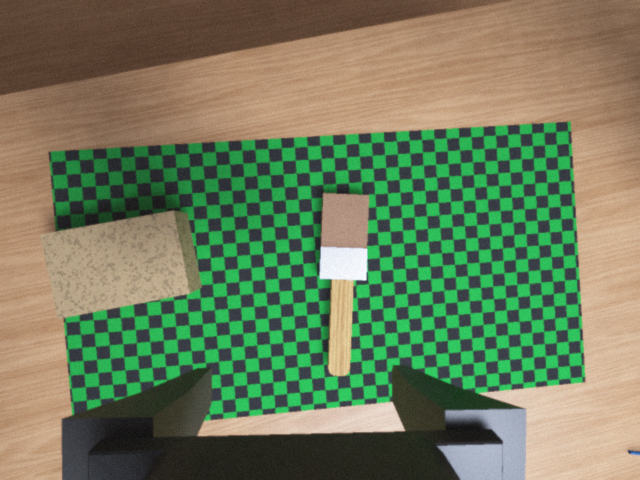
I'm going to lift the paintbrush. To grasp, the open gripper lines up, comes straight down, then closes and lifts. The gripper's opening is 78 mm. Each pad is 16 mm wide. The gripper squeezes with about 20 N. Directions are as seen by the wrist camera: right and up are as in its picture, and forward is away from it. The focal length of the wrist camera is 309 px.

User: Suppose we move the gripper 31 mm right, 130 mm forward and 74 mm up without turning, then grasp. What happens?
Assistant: It's held firmly, and lifts cleanly.

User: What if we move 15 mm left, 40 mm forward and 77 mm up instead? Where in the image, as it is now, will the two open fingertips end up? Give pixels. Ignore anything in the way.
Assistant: (210, 213) and (349, 215)

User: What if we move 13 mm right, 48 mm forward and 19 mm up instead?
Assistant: (263, 314) and (395, 314)

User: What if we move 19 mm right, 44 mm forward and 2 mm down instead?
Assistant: (271, 352) and (406, 350)

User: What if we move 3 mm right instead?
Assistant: (218, 385) and (399, 382)
